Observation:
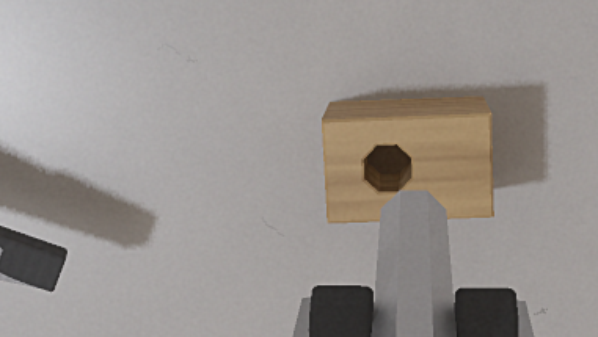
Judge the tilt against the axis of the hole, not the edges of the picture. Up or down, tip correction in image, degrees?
Down 5.8°

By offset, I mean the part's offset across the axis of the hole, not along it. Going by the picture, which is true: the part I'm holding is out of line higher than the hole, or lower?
higher

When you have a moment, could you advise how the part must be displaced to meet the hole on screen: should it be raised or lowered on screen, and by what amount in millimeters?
Lowered, 6 mm

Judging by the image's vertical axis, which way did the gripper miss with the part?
Up

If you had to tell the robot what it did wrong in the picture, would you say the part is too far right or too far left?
I'd say it's too far right.

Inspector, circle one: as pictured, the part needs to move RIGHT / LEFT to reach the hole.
Left
